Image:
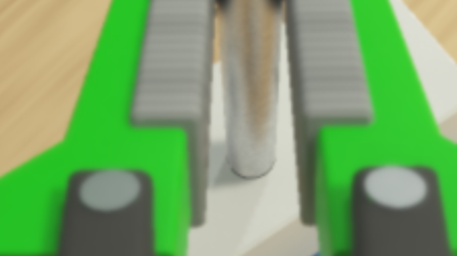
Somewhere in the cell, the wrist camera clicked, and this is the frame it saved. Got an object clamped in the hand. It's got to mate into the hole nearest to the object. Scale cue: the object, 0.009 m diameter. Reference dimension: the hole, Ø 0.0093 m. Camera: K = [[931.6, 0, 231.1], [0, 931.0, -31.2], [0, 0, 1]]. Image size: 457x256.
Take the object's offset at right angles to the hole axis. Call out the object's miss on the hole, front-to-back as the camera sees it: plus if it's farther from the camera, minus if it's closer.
-1 mm

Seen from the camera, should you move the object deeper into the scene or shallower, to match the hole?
Deeper

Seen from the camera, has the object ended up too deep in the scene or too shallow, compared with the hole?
Too shallow
